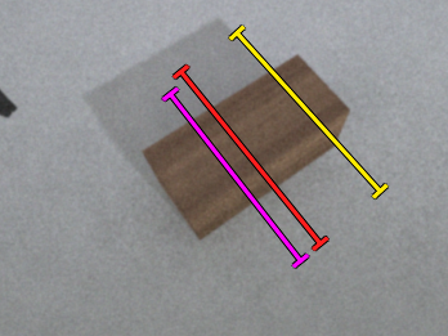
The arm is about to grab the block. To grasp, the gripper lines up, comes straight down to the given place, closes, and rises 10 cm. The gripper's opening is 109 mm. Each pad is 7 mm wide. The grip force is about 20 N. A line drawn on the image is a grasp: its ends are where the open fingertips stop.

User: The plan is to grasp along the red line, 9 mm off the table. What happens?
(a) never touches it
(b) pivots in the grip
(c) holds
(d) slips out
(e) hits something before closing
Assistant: c
